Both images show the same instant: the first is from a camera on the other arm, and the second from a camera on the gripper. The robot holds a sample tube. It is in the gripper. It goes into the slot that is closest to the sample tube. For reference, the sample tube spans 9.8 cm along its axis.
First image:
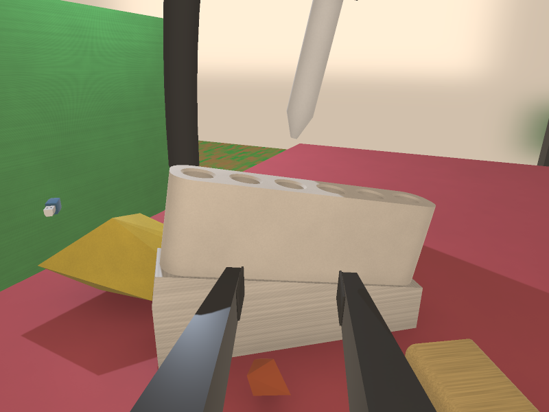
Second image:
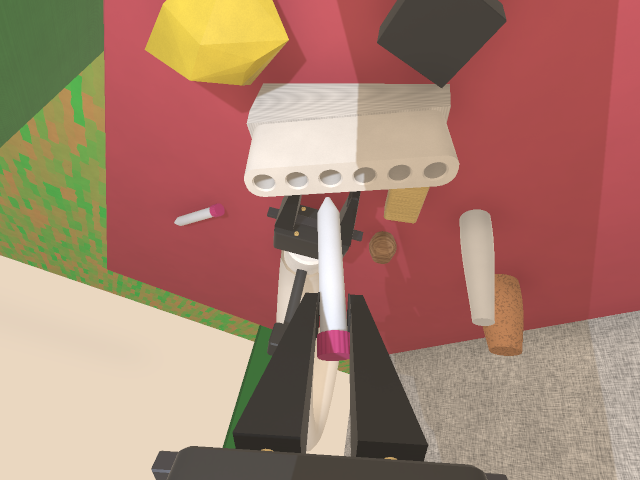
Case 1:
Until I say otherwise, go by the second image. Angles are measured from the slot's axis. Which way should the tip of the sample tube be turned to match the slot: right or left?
Right

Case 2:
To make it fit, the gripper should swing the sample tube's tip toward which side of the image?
Right

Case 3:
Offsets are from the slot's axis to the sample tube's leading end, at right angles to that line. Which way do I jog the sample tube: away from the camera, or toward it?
away

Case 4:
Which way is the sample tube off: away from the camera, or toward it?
toward

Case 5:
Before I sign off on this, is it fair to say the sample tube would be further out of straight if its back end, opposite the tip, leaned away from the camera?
Yes

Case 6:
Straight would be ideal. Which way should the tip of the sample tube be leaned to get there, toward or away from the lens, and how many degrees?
Away from the lens, 2°

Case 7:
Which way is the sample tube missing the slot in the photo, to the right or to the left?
It's missing it to the left.
